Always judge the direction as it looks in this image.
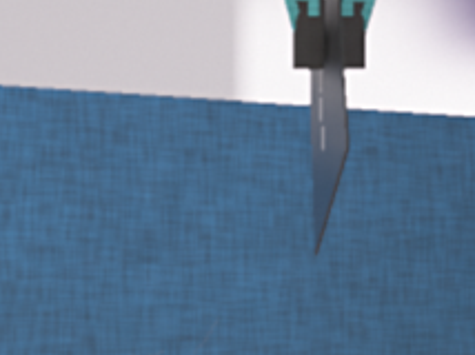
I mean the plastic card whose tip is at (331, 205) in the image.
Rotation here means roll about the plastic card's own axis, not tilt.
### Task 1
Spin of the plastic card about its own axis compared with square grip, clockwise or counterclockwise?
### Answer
Clockwise
